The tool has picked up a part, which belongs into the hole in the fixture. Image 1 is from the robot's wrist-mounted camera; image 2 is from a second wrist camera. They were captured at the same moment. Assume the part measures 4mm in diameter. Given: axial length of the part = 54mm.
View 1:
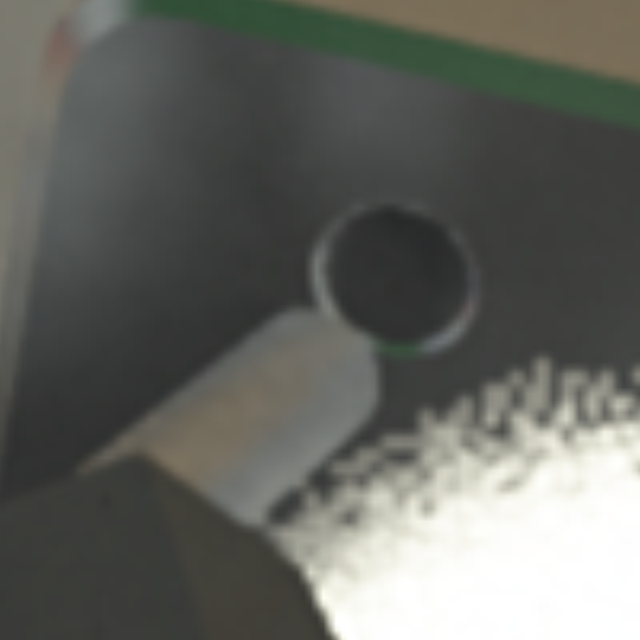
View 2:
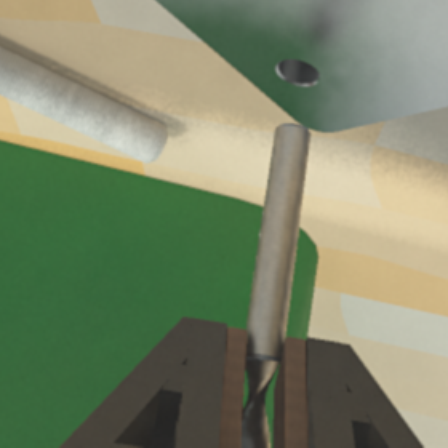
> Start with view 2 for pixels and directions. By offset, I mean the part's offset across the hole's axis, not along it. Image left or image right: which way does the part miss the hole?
Image right
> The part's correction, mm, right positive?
-1.2 mm
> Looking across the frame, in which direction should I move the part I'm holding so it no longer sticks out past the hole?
To the left.
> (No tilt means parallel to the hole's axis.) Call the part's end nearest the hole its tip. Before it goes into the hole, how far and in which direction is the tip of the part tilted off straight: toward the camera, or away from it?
11.3° toward the camera
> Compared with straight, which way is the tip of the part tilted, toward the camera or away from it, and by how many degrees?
Toward the camera, 11.3°
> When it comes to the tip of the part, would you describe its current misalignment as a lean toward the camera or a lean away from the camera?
Toward
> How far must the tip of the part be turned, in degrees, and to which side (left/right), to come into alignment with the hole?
7.5 degrees, right
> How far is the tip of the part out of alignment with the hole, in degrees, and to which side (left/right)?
7.5 degrees, left
